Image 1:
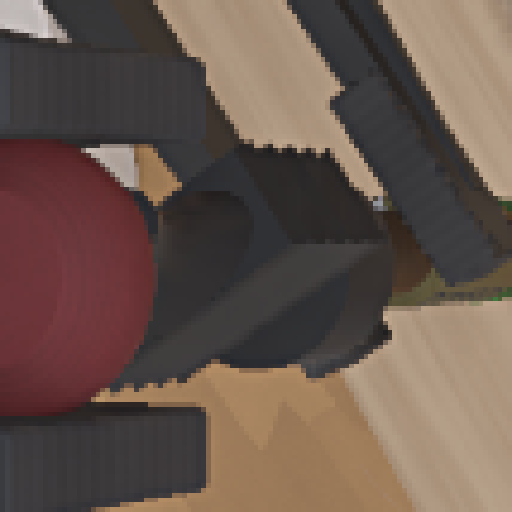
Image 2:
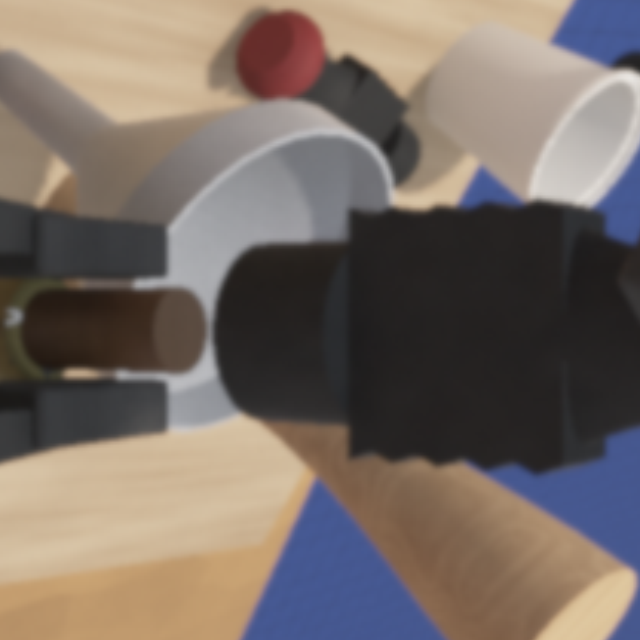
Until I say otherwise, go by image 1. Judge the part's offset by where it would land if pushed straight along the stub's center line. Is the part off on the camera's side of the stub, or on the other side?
the camera's side

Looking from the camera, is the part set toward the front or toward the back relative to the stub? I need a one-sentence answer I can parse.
It is set toward the front.

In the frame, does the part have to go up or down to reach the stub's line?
It has to go up in the frame.
